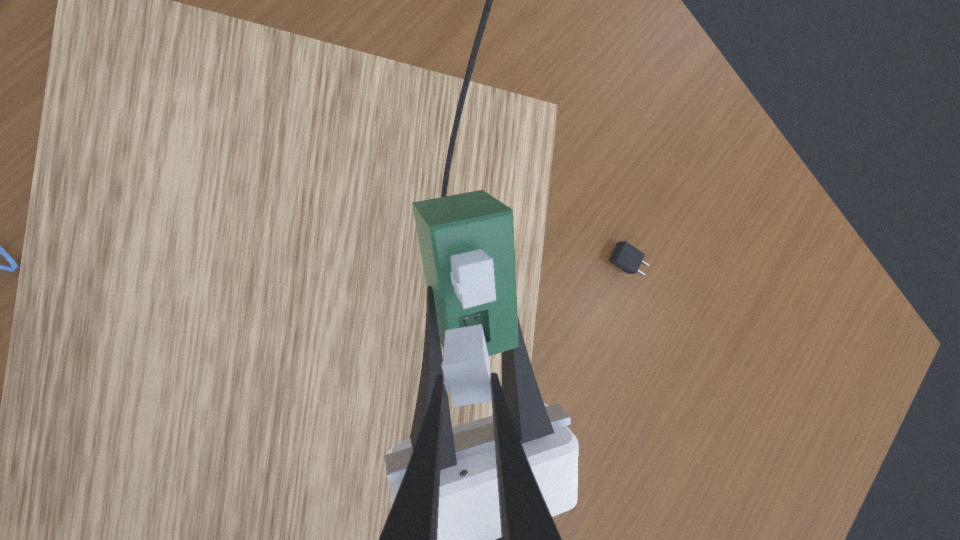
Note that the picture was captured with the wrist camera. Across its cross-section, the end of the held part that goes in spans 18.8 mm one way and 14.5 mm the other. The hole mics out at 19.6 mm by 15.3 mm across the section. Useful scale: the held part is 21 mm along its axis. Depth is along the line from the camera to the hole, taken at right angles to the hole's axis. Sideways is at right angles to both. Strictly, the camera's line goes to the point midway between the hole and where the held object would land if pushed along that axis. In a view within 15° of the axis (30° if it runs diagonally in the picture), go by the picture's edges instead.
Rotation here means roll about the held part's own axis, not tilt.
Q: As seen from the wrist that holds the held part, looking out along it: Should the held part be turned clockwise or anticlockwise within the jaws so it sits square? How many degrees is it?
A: 10.2 degrees clockwise
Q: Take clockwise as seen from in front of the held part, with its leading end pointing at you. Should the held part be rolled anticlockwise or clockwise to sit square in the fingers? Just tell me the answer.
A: anticlockwise
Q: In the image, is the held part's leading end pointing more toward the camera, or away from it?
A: away
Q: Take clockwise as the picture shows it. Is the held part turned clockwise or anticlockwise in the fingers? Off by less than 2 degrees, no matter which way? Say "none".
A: anticlockwise
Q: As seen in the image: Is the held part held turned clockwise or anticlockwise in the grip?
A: anticlockwise
